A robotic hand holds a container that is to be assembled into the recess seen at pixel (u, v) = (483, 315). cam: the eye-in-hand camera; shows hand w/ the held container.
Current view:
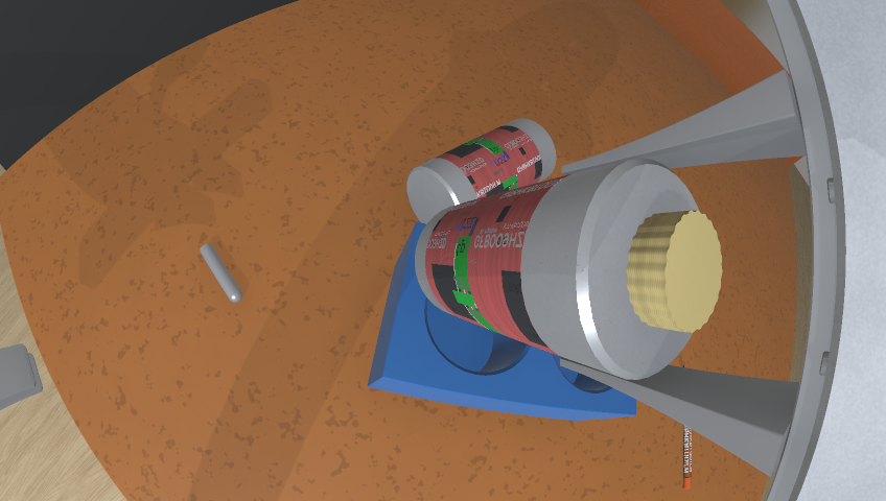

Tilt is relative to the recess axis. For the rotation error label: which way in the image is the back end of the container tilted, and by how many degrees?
Right, 6°
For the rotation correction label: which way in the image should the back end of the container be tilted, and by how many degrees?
Left, 6°
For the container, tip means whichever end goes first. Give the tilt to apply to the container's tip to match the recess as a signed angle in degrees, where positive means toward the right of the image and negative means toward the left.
+6°
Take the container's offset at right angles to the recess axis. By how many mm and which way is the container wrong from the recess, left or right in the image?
13.8 mm left
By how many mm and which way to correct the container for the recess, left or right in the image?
13.8 mm right
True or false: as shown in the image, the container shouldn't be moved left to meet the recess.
True
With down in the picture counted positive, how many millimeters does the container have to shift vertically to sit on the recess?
26.9 mm
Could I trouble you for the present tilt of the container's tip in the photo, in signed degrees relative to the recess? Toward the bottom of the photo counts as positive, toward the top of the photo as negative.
-23°
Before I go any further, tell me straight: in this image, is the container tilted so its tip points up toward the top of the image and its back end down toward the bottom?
Yes
